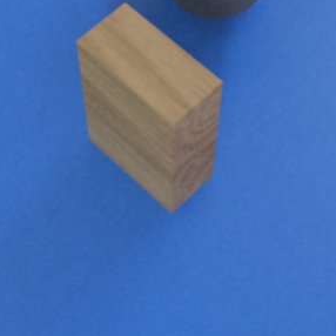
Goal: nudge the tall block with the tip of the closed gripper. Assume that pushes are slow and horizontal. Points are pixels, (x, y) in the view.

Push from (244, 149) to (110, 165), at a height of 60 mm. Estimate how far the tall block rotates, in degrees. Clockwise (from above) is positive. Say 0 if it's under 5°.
33
